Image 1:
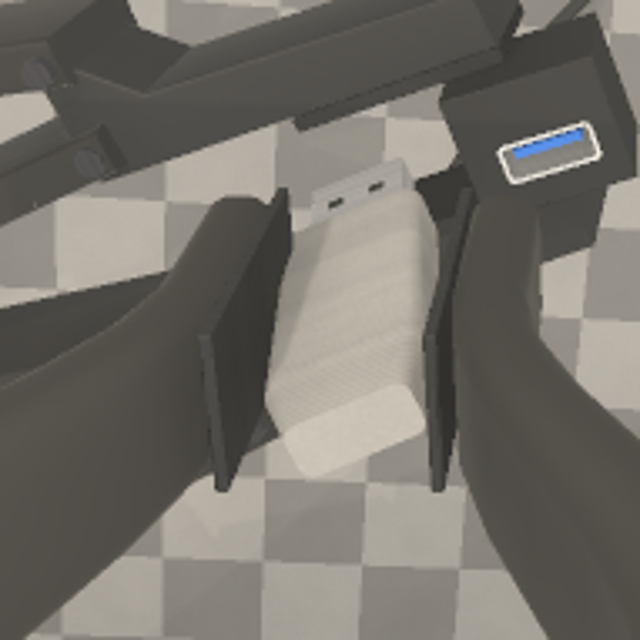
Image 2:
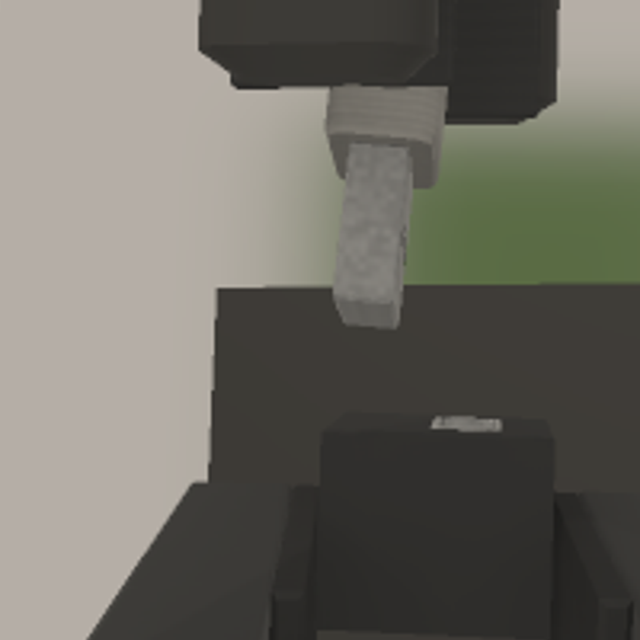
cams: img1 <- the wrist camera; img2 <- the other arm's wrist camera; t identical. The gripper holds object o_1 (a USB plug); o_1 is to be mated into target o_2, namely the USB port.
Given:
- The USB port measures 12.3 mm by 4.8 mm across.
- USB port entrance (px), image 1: [549, 153]
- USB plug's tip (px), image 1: [364, 187]
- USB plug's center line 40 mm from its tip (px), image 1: [356, 387]
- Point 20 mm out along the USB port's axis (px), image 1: [538, 232]
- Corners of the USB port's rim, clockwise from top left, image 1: [501, 151], [586, 125], [598, 155], [513, 180]
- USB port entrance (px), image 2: [466, 424]
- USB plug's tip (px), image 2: [366, 314]
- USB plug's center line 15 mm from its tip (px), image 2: [387, 125]
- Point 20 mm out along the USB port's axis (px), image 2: [473, 197]
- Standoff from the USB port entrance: 9.5 mm
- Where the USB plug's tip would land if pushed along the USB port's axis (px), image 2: [361, 441]
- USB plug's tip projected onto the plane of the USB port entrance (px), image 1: [379, 151]

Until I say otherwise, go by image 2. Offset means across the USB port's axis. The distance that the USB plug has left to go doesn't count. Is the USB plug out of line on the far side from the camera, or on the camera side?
On the camera side, 21.5 mm.

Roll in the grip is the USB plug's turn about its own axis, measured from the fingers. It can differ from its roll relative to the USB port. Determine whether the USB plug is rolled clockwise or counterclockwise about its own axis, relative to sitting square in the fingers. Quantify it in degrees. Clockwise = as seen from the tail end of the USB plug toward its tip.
Counterclockwise, 19°

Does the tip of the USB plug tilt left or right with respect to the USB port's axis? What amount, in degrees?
Left, 4°

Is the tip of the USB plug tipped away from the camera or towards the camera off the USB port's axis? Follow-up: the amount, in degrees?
Towards, 10°

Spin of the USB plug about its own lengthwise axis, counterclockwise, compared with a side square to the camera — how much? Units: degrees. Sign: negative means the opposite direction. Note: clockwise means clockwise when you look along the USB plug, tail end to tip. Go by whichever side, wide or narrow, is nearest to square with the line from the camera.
-4

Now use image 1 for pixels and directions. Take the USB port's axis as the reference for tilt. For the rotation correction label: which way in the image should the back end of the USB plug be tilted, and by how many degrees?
Left, 10°

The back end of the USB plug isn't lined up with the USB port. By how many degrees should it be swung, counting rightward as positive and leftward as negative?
-10°
